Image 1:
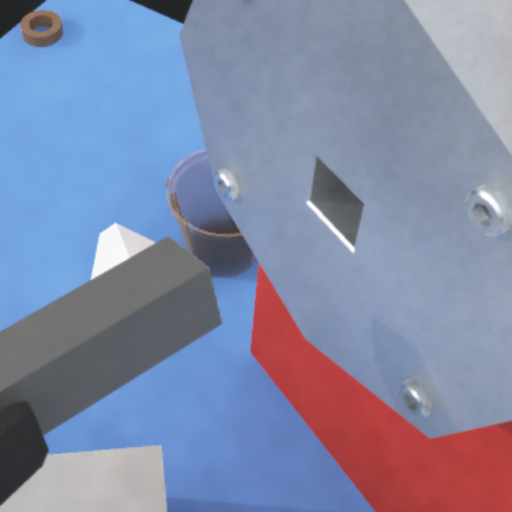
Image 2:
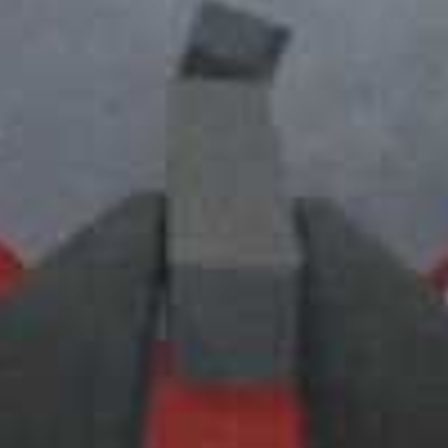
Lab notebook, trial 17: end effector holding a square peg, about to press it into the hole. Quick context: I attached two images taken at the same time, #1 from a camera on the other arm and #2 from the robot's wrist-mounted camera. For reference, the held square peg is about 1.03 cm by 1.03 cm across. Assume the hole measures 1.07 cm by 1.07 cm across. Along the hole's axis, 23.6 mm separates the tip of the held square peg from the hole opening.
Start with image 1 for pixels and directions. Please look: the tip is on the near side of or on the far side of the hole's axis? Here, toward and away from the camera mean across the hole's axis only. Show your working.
Image 1: tip at [196, 278], hole at [333, 203]
Image 2: tip at [215, 125], hole at [231, 56]
Let g be the gap along the axis, d the offset away from image 1's camera, and s the offset downward in image 1
s ≈ 0.2 mm
In image 1 it looks 21.9 mm out along the axis: 0.89 g + 0.46 d = 21.9
In image 2 it looks -1.5 mm across the axis (right is positive): -0.75 d + 0.66 s = -1.5
Solving: g = 23.5 mm, d = 2.2 mm
=> Far side
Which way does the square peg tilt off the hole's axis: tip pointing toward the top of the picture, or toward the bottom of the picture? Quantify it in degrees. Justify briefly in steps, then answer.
Tip at [196, 278]
20 mm back along its center line: [75, 350]
If it were straight, that would be at [71, 345]
The difference has a component of 6.2 px toward the bottom of the picture
At about 7.5 px/mm, that's 6.2 / 7.5 = 0.8 mm
Its back end leans asin(0.8 / 20) = 2° that way, so its tip points toward the top of the picture
=> 2 deg up
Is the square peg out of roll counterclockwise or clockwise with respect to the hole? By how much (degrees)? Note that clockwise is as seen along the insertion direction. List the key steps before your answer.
Across its tip, its midline runs from [189, 250] to [203, 305]
Matched to the hole, that would run from [196, 257] to [196, 298]
So it's rolled about 19° counterclockwise
=> 19 deg counterclockwise
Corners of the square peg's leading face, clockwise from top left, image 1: [169, 235], [210, 266], [223, 322], [183, 289]
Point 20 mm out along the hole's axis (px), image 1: [221, 263]
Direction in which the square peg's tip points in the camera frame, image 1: [0.82, -0.45, 0.35]
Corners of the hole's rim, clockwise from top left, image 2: [206, 0], [289, 32], [257, 112], [174, 81]
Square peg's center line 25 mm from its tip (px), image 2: [222, 207]
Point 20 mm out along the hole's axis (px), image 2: [230, 102]
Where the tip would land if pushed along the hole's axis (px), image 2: [219, 69]
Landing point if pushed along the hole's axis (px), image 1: [328, 207]
